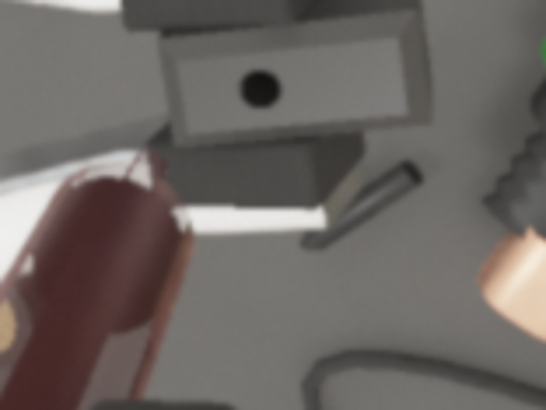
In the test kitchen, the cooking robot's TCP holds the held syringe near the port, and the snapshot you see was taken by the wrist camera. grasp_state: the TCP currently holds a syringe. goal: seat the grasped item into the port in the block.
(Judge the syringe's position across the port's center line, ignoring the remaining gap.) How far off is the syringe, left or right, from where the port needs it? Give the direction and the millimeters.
7.4 mm left
